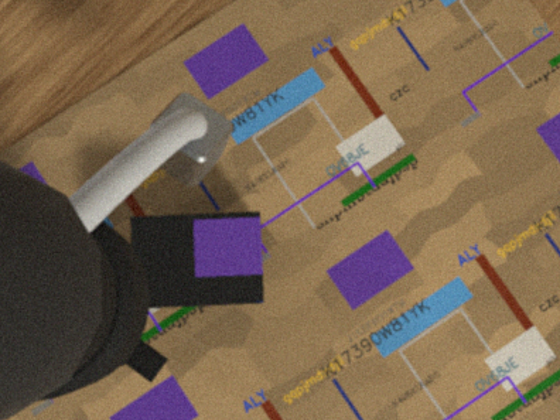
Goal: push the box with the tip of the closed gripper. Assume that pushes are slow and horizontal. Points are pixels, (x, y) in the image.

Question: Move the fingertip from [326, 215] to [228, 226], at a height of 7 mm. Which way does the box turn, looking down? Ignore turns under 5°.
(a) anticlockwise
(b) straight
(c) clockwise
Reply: a
